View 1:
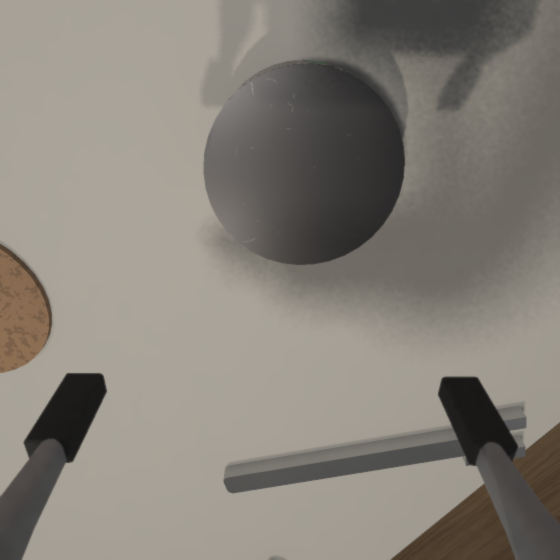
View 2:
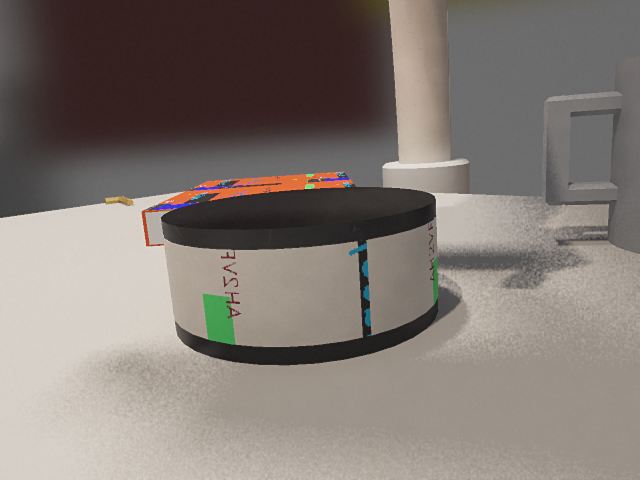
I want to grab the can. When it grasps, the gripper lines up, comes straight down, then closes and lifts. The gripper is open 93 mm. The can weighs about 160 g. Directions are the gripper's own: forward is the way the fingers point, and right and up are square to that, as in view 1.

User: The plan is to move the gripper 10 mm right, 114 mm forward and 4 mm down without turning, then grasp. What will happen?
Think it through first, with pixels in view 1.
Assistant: Open fingertips: (203, 236) and (386, 239)
Their height above the table: 13 mm
Way in: clear.
The fingers overlap it by 22 mm from their tips.
They only catch its edge, so the first finger pushes it aside.
Answer: A finger catches its edge, and pushes it aside.
